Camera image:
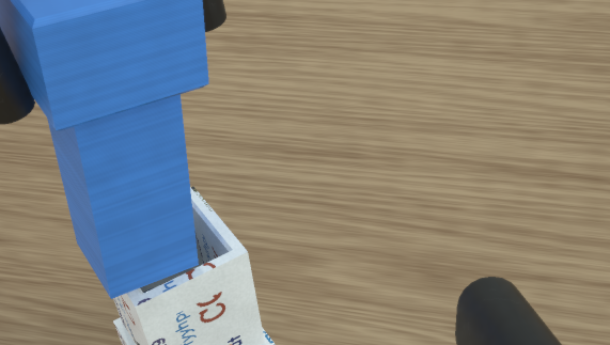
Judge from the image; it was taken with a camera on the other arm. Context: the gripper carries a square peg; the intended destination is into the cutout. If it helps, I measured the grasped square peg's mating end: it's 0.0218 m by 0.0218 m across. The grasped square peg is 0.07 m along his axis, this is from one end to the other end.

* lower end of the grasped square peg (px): (136, 253)
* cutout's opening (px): (166, 242)
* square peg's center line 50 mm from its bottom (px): (104, 66)
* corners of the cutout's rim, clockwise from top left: (106, 235), (187, 198), (228, 249), (142, 290)
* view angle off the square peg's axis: 48.2°
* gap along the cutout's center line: 1.3 mm
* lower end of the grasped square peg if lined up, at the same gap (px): (165, 238)
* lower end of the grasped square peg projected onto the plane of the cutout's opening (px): (138, 257)
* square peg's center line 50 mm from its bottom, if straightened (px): (78, 75)

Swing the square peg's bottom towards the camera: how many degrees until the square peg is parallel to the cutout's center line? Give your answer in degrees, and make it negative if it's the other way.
-1.3

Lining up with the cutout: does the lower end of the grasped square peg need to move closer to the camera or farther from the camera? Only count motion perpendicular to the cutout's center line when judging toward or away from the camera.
farther

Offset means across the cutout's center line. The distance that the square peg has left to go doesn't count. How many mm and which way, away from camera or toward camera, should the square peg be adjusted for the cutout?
2.4 mm away from the camera.

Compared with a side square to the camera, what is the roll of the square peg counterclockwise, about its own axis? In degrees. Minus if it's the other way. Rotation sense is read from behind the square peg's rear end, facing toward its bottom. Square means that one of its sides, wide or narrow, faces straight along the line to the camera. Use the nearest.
16.5

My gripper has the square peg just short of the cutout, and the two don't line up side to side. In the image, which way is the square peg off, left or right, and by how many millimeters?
Left, 7.4 mm

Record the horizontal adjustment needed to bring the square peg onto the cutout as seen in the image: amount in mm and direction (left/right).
7.4 mm right
